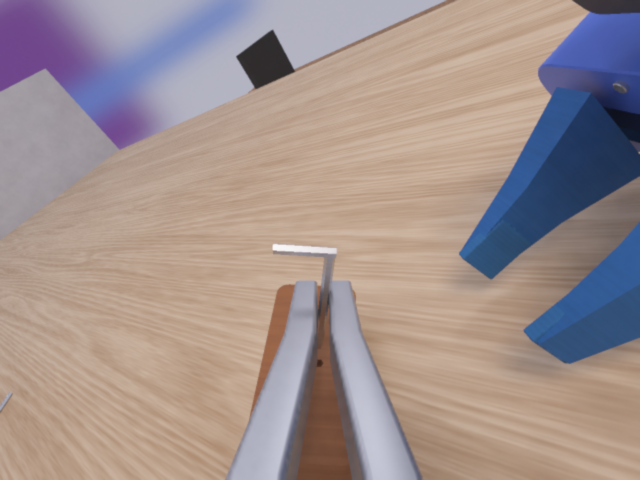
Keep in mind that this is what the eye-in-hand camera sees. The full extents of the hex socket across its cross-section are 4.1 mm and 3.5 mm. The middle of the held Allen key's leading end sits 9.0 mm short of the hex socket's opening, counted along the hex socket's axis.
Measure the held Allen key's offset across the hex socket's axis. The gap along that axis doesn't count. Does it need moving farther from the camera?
No.

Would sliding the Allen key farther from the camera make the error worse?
Yes

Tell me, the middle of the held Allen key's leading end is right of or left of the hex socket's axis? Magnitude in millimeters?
0 mm

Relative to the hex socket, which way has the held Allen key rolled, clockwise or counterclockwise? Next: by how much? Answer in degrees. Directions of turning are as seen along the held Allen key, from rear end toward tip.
Can't tell exactly from this view: probably between 17° clockwise and 14° counterclockwise. I'd look again from closer, or from another side.

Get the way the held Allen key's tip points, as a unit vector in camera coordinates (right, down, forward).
[-0.08, 0.76, 0.64]

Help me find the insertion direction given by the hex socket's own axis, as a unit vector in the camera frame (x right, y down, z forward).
[0.02, 0.77, 0.63]

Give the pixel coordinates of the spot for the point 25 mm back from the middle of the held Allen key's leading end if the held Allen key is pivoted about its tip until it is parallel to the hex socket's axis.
[317, 305]

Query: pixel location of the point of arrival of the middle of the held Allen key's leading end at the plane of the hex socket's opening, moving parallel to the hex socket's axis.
[318, 358]

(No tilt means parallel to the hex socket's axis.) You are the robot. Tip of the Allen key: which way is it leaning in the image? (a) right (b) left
b

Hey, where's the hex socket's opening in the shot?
[318, 363]

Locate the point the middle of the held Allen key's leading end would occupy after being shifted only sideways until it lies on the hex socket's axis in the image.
[318, 350]

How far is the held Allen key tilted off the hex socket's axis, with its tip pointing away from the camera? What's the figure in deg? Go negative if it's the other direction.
1

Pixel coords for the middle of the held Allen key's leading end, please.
[318, 345]
